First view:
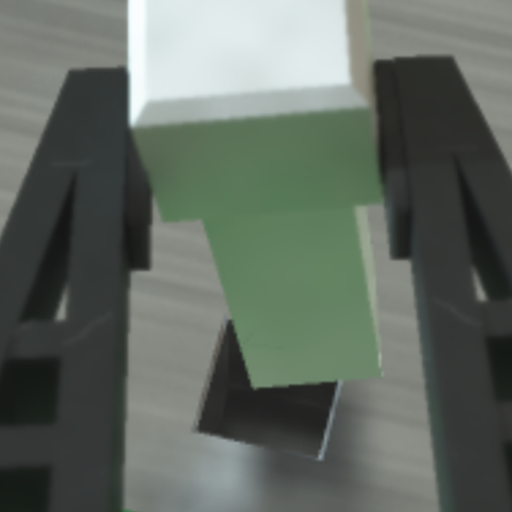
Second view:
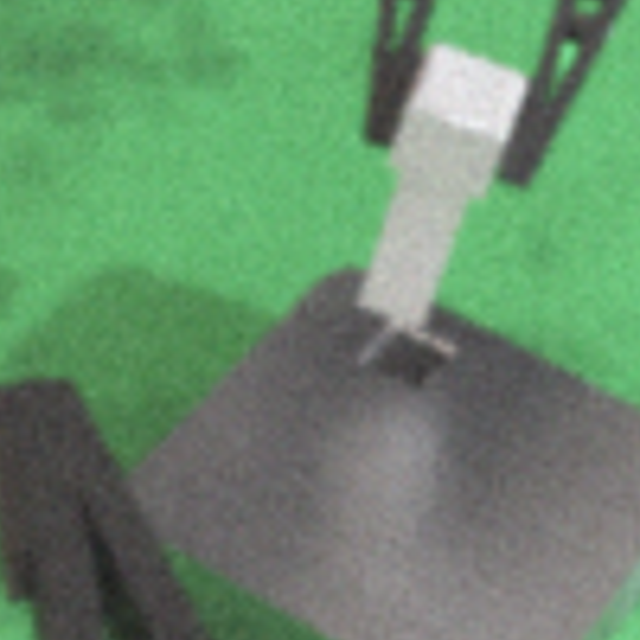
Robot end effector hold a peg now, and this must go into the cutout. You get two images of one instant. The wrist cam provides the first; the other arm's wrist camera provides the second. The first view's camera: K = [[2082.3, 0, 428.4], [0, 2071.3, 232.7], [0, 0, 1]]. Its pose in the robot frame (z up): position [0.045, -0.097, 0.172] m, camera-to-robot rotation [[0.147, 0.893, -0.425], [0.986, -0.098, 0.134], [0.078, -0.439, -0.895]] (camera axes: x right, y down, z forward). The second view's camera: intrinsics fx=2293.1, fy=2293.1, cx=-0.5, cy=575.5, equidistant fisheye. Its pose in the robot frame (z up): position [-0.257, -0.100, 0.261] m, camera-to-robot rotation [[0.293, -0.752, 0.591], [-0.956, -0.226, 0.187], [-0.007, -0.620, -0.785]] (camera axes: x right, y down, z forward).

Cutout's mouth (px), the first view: (272, 385)
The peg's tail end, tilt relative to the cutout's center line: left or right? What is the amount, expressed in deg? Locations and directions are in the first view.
7° left
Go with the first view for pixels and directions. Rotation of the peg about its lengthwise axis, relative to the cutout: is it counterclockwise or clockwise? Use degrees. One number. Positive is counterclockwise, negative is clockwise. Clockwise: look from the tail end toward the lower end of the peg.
16
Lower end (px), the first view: (314, 324)
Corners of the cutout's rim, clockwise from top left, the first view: (228, 317), (347, 344), (319, 455), (196, 428)
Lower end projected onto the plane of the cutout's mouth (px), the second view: (388, 350)
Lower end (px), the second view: (398, 293)
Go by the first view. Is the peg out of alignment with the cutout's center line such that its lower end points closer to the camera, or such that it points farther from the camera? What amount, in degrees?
2° closer
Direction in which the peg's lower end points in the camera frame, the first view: [0.05, 0.47, 0.88]
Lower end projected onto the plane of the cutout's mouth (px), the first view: (310, 384)
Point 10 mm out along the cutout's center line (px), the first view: (274, 336)
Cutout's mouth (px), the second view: (407, 355)
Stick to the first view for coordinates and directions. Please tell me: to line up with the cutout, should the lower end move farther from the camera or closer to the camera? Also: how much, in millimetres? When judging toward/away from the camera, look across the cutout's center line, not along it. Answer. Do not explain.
0.3 mm closer
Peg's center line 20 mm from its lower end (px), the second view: (430, 200)
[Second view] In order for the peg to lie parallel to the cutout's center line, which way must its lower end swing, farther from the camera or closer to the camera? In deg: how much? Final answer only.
3° closer
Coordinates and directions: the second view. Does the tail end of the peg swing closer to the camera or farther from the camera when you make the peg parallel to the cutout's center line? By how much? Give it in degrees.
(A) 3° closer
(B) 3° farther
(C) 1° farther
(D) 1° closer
B
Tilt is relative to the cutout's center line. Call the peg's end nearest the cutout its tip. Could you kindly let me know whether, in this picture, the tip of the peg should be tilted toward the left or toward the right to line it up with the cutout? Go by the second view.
The tip should be tilted toward the right.
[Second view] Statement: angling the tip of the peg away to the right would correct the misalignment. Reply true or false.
true
